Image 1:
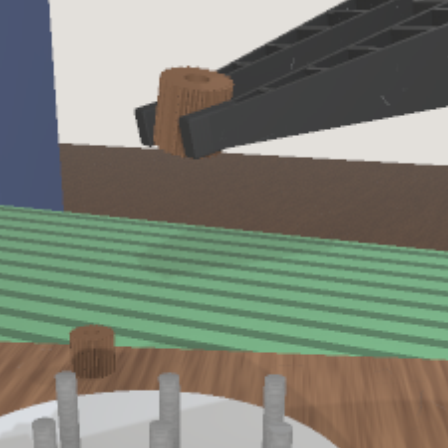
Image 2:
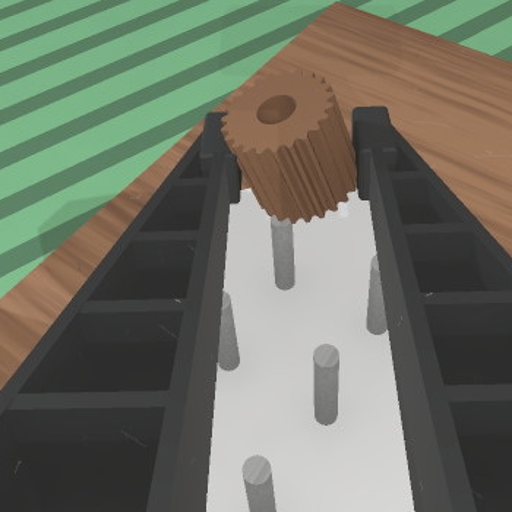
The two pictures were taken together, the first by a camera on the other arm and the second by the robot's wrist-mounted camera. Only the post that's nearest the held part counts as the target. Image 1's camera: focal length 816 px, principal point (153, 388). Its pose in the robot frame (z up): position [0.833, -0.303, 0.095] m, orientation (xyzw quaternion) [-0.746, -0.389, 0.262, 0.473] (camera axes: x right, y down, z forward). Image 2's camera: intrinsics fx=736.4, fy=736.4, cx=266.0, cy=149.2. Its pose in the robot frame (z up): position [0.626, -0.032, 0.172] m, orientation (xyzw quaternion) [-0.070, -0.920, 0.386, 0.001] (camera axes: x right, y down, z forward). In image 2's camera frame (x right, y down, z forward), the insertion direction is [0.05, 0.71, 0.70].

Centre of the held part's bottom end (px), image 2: (307, 180)
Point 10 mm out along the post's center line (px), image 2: (326, 337)
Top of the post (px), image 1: (169, 376)
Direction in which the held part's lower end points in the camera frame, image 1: [-0.10, 0.78, 0.62]
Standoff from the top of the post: 84 mm
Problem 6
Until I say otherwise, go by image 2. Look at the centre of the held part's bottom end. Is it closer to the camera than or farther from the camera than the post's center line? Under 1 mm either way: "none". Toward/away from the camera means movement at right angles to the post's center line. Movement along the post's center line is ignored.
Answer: Closer
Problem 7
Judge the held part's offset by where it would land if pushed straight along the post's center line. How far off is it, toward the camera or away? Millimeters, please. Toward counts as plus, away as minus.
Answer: +6 mm
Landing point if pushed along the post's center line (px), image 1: (189, 378)
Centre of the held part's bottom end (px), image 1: (188, 144)
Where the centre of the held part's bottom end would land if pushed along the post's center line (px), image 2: (311, 374)
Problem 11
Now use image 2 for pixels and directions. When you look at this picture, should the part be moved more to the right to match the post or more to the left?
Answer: right
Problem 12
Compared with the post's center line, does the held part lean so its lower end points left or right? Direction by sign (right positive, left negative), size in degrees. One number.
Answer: 15.9
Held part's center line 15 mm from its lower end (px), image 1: (194, 98)
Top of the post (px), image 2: (326, 355)
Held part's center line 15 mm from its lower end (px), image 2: (286, 132)
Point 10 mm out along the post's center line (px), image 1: (168, 352)
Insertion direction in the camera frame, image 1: [0.02, 0.91, 0.41]
